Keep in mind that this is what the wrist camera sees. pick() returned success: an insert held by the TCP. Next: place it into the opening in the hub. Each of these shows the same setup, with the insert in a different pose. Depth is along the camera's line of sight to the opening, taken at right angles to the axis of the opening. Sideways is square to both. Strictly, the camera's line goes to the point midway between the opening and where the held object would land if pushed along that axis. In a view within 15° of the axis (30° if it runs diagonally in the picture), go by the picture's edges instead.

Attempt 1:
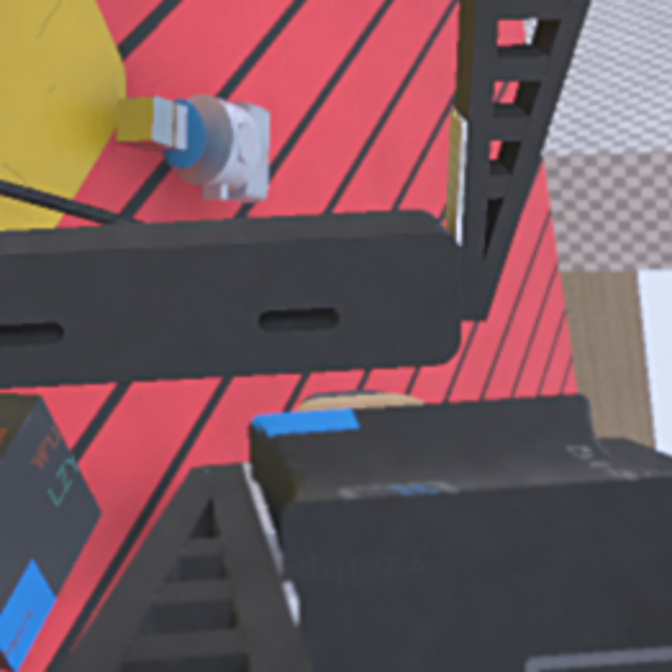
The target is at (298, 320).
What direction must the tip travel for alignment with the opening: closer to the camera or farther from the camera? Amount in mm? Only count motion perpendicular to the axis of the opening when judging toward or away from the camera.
0.7 mm farther

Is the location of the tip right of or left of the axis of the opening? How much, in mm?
2.2 mm right

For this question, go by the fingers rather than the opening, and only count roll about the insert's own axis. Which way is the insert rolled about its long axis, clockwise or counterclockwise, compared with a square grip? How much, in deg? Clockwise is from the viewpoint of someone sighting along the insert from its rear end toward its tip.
0°

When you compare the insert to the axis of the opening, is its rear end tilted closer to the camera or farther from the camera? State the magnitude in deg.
6° closer

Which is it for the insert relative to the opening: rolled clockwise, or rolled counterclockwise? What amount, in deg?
0°
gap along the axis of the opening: 36.3 mm

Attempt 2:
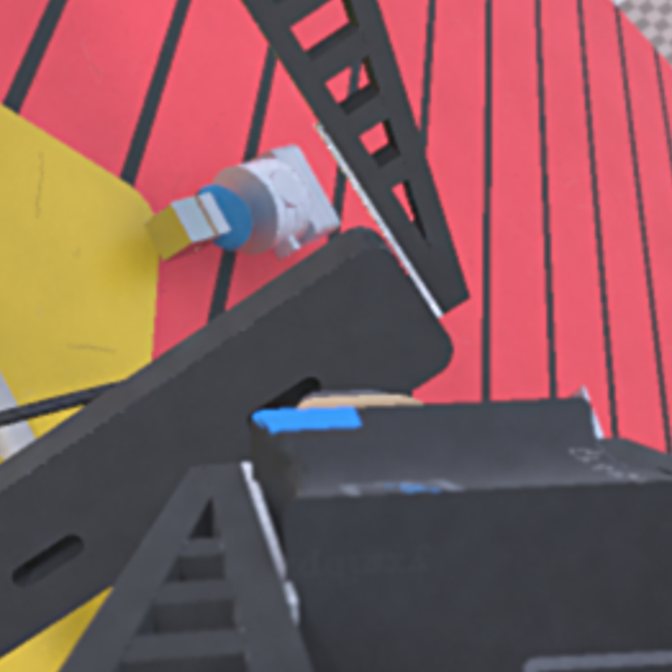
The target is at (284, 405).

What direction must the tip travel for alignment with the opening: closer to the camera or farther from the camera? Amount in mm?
6.5 mm farther

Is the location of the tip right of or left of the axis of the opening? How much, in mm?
7.6 mm right

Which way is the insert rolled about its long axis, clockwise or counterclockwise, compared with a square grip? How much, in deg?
1° clockwise

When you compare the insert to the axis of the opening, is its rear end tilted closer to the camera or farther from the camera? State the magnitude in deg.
3° closer

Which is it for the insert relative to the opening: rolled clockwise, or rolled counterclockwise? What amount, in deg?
33° clockwise
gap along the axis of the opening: 21.5 mm

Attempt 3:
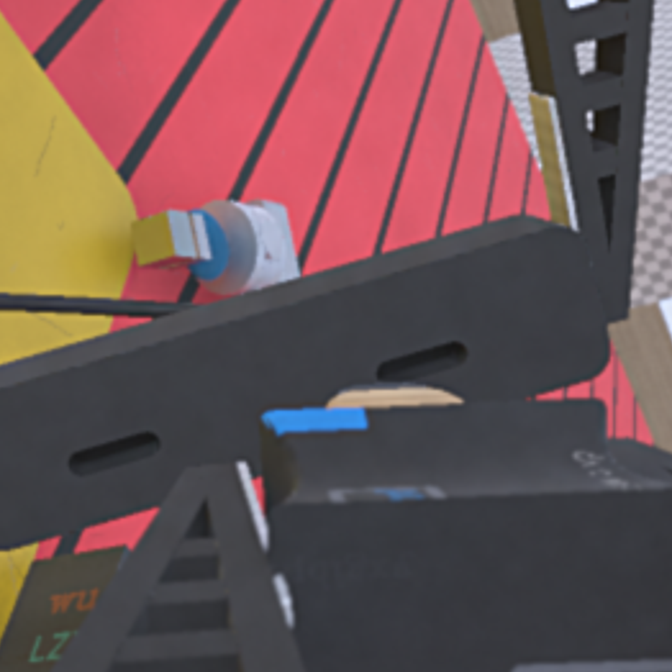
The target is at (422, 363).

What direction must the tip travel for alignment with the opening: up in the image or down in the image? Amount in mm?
1.5 mm up

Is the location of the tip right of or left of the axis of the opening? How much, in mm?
6.9 mm left

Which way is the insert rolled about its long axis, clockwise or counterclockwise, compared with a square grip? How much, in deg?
0°

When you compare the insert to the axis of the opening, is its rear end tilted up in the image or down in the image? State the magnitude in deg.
1° down

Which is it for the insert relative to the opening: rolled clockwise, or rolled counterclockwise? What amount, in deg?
13° clockwise
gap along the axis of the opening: 8.3 mm

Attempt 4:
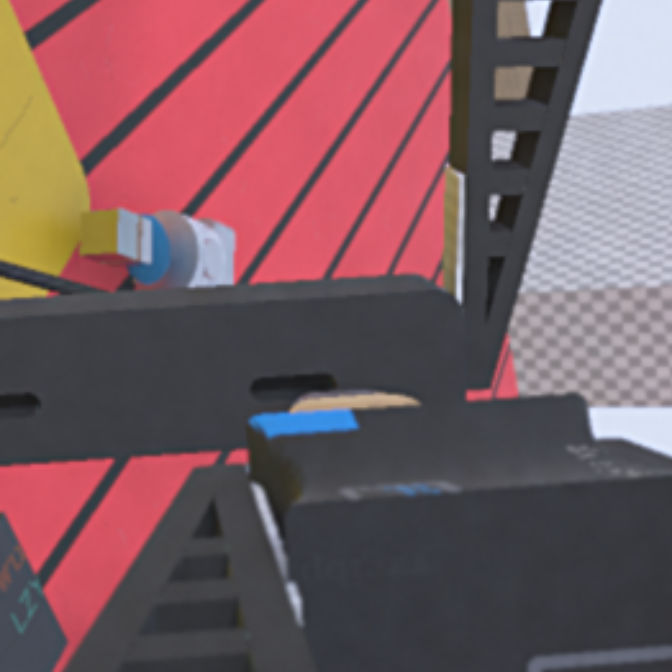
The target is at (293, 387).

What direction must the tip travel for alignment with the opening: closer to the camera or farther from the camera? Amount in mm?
2.1 mm farther

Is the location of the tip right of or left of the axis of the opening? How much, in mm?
3.9 mm right

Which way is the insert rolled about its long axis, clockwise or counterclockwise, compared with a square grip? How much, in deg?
0°

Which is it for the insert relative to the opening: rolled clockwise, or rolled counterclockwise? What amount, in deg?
0°
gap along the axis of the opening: 21.9 mm

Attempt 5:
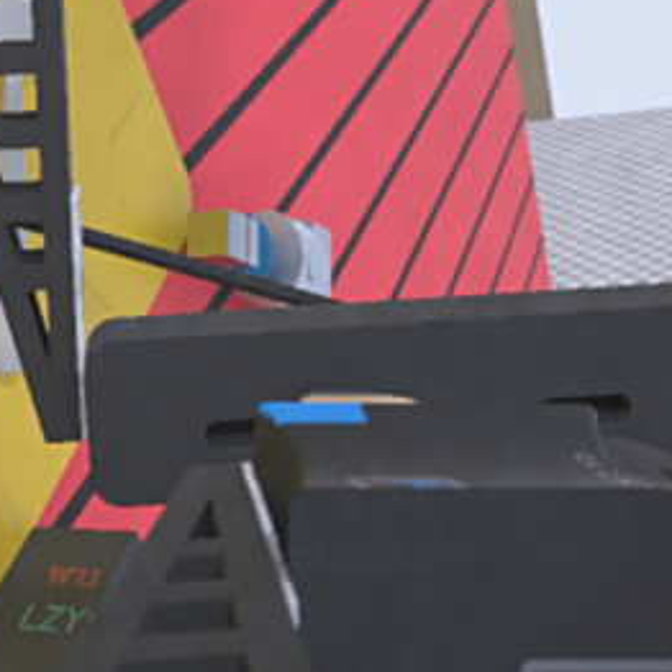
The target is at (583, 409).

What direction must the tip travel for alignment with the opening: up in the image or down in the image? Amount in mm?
2.0 mm down

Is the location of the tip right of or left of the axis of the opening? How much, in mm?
30.5 mm left

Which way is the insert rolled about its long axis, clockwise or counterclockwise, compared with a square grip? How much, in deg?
4° clockwise

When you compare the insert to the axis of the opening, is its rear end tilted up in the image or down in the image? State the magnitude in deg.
0°

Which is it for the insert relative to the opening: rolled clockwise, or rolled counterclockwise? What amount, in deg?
4° clockwise
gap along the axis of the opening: 0.9 mm

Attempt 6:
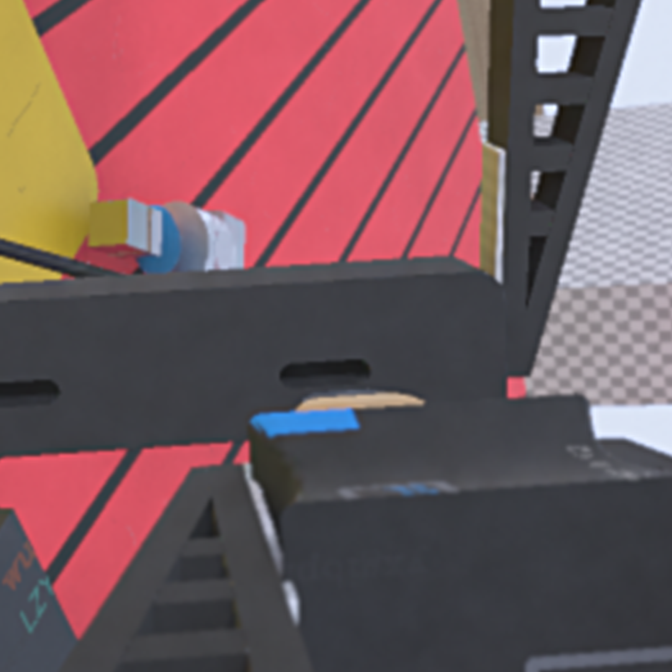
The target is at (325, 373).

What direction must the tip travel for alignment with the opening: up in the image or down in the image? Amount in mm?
0.0 mm

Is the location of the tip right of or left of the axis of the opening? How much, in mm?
0.0 mm

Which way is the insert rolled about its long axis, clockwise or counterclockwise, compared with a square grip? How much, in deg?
0°

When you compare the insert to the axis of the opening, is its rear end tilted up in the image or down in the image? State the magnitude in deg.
0°

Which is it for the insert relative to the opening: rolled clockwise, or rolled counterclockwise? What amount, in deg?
0°
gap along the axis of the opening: 13.4 mm

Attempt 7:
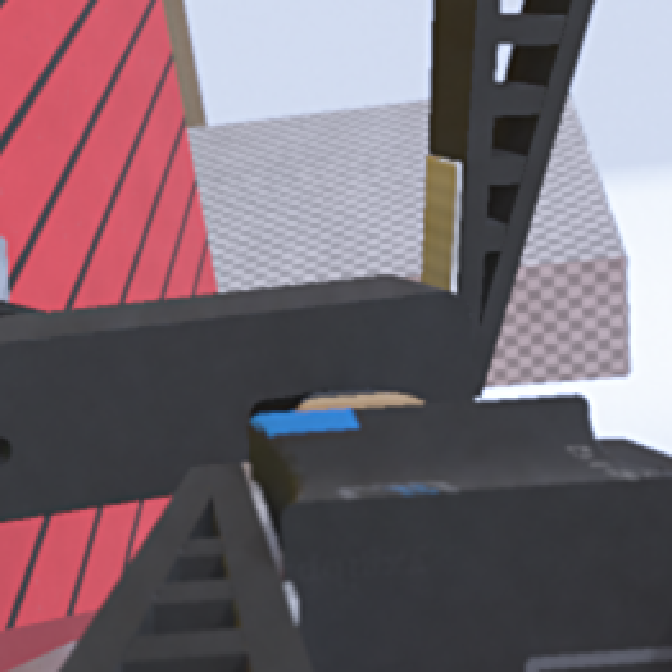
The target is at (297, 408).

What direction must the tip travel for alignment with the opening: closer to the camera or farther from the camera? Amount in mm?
4.1 mm closer

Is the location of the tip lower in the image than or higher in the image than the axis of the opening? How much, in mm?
3.9 mm higher

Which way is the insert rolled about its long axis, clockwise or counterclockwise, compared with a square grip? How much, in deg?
0°

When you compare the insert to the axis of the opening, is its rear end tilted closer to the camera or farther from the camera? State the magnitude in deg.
13° closer

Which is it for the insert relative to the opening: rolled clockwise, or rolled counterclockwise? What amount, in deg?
0°
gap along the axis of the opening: 1.2 mm

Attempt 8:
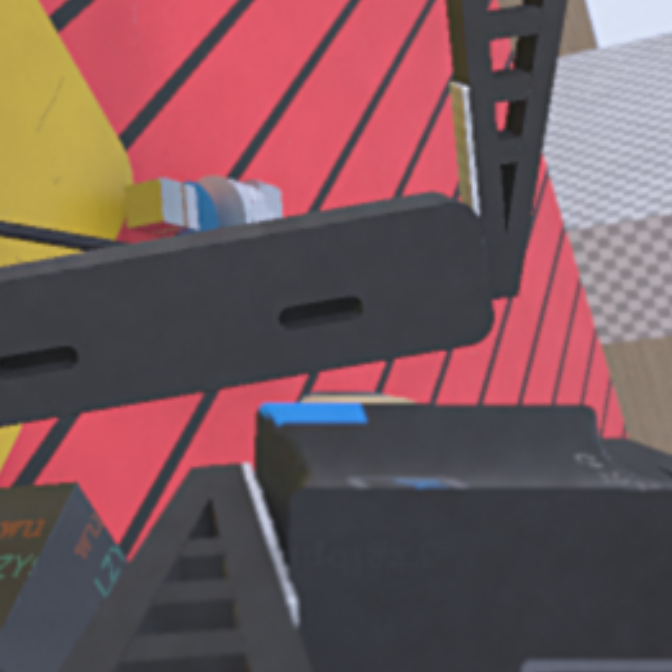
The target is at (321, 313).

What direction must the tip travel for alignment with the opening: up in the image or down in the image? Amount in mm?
5.4 mm up

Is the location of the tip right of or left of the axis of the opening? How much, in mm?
0.4 mm left

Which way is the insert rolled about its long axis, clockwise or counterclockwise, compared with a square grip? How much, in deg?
4° clockwise

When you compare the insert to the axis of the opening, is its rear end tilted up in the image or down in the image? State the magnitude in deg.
1° up

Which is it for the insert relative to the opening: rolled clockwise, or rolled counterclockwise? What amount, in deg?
11° clockwise

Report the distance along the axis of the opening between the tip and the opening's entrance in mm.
Can't tell exactly from nearly end-on: about 18 to 37 mm. A look from the side would help.
